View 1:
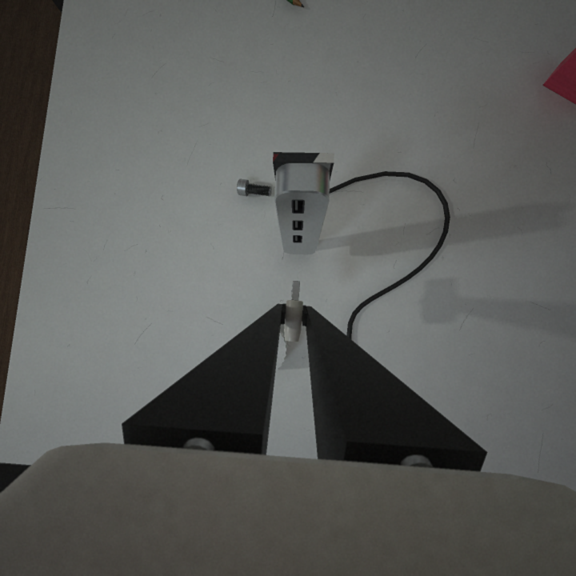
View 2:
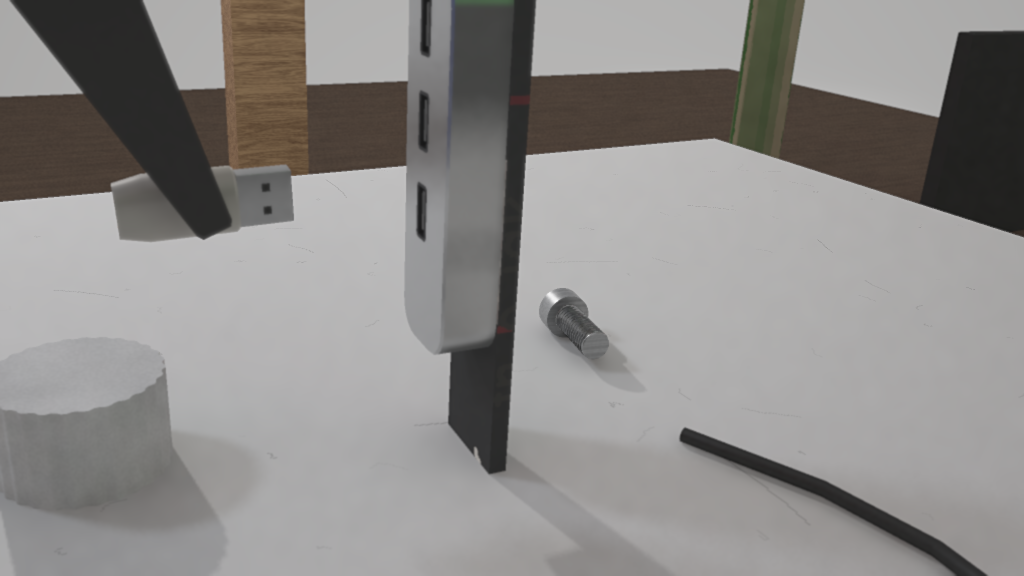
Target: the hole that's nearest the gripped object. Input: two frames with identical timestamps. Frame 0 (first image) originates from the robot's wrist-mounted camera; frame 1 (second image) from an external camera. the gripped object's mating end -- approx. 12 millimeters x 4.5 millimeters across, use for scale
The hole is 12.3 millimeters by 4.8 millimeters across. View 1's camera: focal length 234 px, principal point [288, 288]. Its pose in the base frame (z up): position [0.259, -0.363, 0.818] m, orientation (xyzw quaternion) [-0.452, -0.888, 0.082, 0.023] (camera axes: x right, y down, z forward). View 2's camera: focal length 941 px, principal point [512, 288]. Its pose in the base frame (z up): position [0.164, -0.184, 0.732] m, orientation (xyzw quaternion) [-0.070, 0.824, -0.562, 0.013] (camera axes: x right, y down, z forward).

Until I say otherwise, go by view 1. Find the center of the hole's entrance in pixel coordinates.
[297, 239]
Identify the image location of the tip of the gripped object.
[296, 282]
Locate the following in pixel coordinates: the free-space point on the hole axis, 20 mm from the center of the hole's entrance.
[296, 267]
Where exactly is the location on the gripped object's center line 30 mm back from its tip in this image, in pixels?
[292, 329]
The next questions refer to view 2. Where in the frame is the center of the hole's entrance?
[421, 211]
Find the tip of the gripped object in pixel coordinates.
[290, 192]
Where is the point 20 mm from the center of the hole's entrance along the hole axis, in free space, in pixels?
[340, 218]
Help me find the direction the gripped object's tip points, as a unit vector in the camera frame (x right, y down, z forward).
[0.91, -0.15, 0.38]
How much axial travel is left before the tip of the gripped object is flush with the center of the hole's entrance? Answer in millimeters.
32 mm
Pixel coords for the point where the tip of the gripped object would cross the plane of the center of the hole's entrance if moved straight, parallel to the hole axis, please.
[422, 183]
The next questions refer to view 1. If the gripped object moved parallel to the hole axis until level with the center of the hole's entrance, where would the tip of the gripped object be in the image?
[298, 235]
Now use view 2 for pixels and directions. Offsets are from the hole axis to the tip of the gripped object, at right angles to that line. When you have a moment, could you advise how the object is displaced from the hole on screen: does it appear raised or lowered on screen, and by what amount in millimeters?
Raised, 7 mm
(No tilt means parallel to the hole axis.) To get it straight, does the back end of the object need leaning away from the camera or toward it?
Toward the camera
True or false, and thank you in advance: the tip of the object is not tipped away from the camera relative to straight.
True
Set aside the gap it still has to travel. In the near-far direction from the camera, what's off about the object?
It's too near the camera.
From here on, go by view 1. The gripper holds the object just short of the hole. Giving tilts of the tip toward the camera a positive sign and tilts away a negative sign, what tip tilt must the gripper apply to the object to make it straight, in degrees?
-3°
